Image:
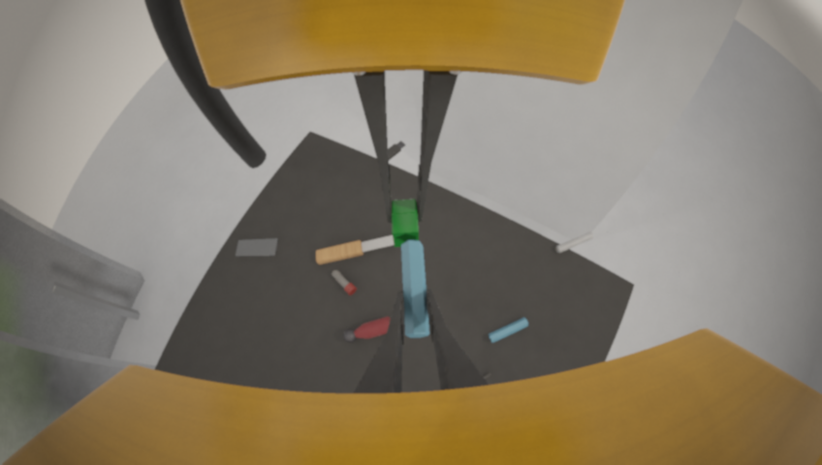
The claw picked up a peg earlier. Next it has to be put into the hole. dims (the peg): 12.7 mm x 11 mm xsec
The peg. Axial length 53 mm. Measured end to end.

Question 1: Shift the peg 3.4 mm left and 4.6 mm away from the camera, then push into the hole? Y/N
No. Turn the peg 17° clockwise, as seen from its rear end. Then make that move, and guide it straight in.
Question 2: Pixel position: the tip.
(412, 244)
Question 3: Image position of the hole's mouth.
(405, 239)
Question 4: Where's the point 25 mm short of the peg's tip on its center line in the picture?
(414, 285)
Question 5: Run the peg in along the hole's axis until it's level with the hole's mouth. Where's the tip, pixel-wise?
(411, 235)
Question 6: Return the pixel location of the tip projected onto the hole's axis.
(406, 248)
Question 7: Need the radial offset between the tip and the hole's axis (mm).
5.8 mm
